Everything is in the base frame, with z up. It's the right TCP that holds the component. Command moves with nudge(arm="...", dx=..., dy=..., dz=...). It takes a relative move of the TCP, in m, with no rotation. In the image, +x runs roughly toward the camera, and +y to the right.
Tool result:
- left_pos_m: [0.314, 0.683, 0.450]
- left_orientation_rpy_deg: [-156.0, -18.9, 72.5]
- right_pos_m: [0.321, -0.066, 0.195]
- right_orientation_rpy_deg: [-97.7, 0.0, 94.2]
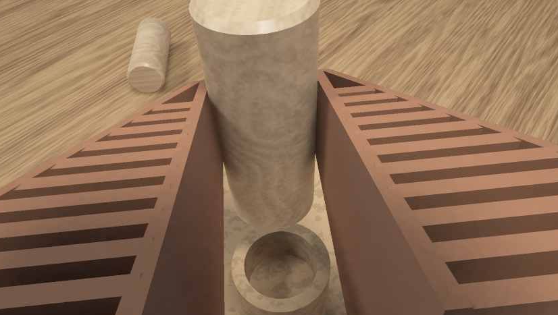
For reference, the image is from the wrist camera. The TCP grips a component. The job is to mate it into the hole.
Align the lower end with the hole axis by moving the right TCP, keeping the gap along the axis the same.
nudge(arm="right", dx=0.006, dy=0.001, dz=0.000)
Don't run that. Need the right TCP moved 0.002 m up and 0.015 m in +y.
nudge(arm="right", dx=0.000, dy=0.015, dz=0.002)
